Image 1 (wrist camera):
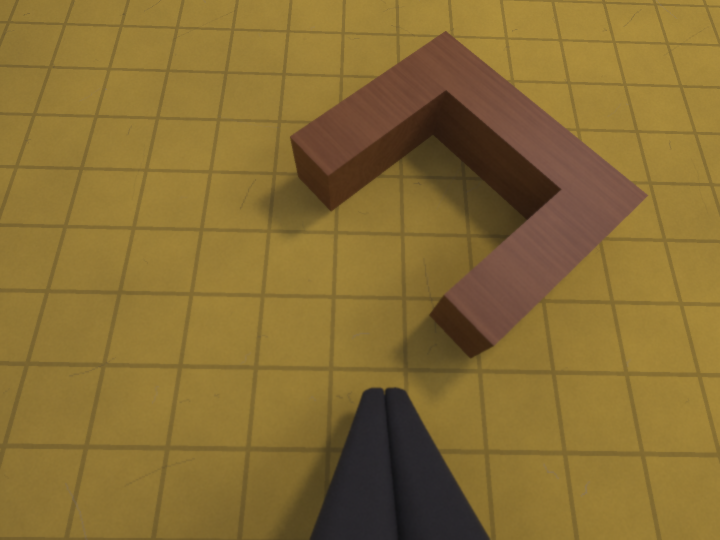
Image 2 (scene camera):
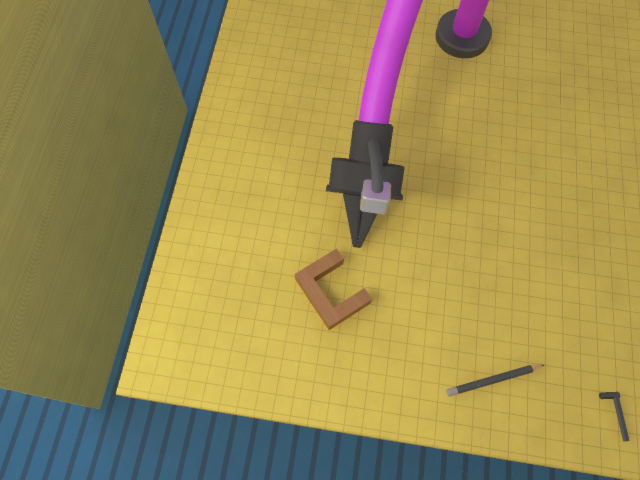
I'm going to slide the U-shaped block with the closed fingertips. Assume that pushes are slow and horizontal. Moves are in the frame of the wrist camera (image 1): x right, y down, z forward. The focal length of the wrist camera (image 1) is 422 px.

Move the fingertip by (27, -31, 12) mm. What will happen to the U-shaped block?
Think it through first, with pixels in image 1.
The push goes from (384, 393) to (469, 282).
In image 1, it goes mostly up.
The center of mass is at (471, 174). Projected to the push's height, it's at (468, 178).
The push's line passes right of the center of mass.
Pushing up, right of the center of mass, turns it counterclockwise.
Answer: It slides, and turns counterclockwise by about 10° (seen from above).

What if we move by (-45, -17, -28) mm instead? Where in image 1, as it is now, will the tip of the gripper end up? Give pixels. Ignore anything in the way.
(180, 354)
